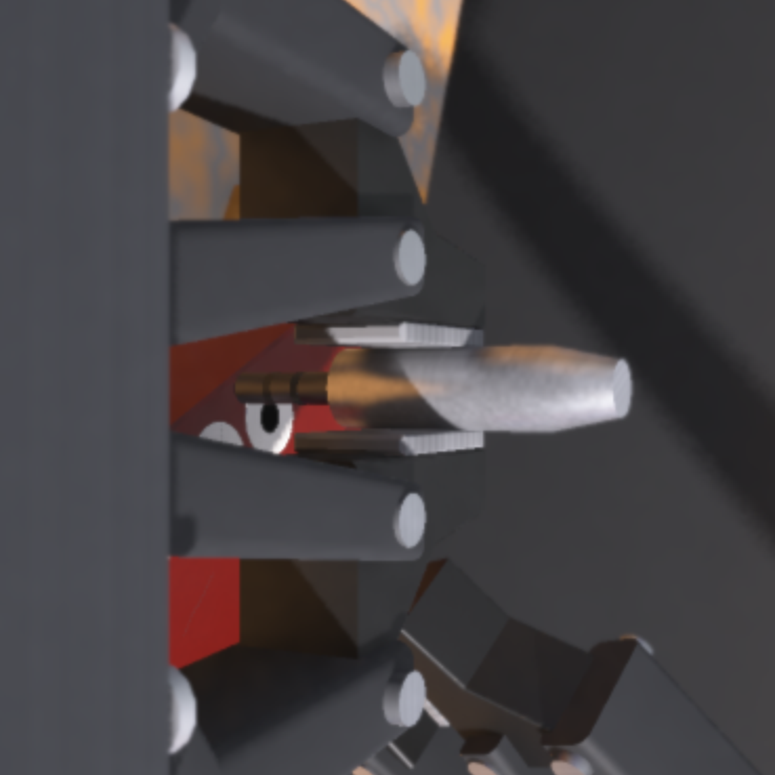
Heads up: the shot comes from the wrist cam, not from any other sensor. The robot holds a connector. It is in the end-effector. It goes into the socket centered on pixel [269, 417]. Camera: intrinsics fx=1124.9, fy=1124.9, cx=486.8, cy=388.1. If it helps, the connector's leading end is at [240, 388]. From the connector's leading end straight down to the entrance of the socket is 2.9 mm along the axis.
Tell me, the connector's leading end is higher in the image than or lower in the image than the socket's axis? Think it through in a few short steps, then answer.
Tip at [240, 388], socket at [269, 417]
Gap along the axis ≈ 2.9 mm
Pushed straight in, it lands at [219, 388]
Its miss has a component of 28.3 px toward the top of the picture
Scale that way ≈ 8.67 px/mm
Offset = 28.3 / 8.67 = 3.3 mm
=> higher

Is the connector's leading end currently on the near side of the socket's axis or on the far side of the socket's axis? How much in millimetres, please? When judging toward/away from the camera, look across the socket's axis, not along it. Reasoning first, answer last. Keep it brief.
Tip at [240, 388], socket at [269, 417]
Gap along the axis ≈ 2.9 mm
Pushed straight in, it lands at [219, 388]
Its miss has a component of 50.0 px to the near side
Scale that way ≈ 5.37 px/mm
Offset = 50.0 / 5.37 = 9.3 mm
=> near side, 9.3 mm

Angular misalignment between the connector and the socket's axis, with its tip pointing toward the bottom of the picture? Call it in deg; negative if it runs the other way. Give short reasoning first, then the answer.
Tip at [240, 388]
30 mm back along its center line: [486, 388]
If it were straight, that would be at [486, 388]
The difference has a component of 0.0 px toward the top of the picture
At about 10.08 px/mm, that's 0.0 / 10.08 = 0.0 mm
Its tail end leans asin(0.0 / 30) = 0° that way
=> 0

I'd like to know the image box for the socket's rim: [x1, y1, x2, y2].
[259, 400, 279, 433]

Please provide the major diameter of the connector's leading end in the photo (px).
22 px

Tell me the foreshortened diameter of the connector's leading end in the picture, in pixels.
14 px

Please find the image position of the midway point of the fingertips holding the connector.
[433, 388]

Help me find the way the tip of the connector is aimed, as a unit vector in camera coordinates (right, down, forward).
[-0.91, 0.00, 0.42]
